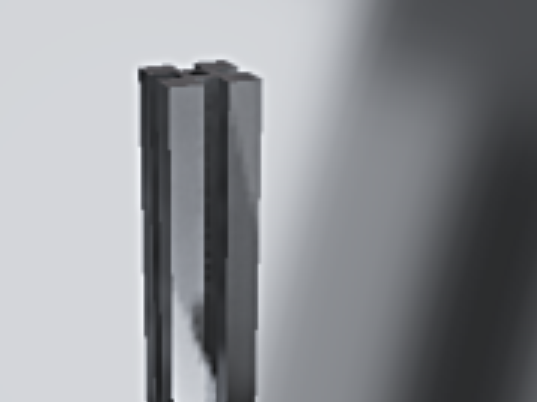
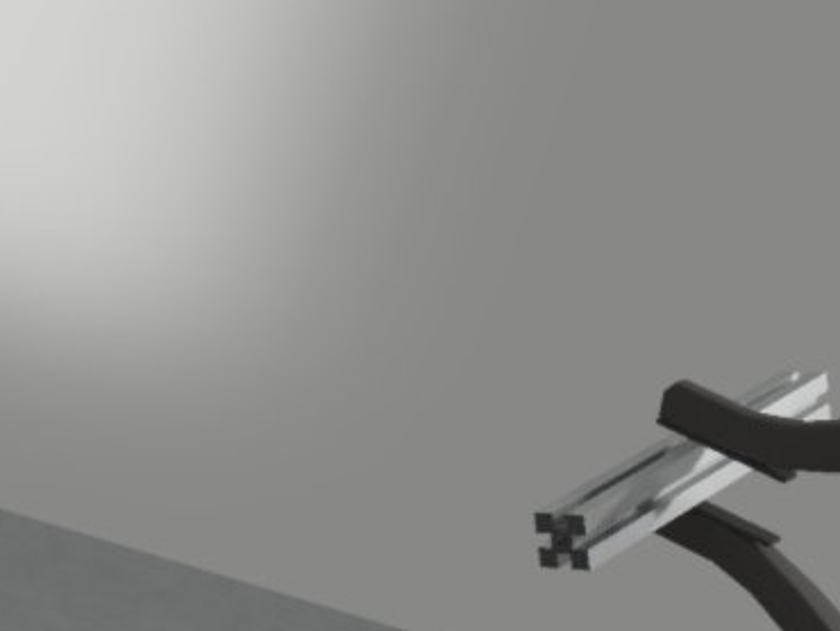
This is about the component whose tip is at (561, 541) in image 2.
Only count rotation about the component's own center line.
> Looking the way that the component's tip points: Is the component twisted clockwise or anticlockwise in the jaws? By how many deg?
19.9° clockwise

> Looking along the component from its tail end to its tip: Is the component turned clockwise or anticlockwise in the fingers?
clockwise

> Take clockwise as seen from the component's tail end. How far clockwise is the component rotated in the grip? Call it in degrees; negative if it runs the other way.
19.9
